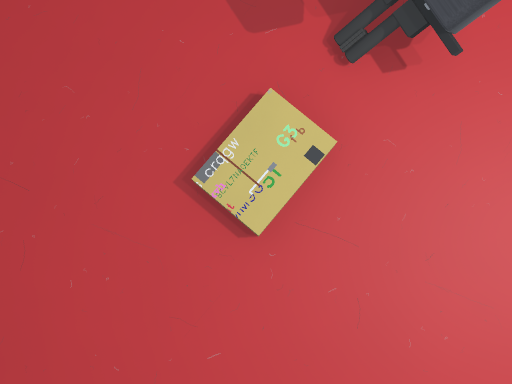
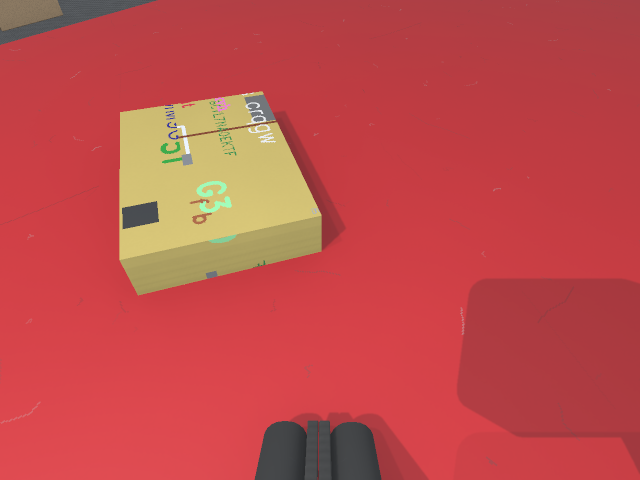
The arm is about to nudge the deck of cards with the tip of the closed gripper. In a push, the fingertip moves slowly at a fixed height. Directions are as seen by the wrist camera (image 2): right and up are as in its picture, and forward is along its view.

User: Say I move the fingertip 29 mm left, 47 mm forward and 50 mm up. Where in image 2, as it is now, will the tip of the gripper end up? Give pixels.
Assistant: (233, 224)

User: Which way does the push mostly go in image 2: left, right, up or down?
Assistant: up

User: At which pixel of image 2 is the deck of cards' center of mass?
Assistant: (211, 175)

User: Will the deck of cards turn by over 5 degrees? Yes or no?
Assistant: No
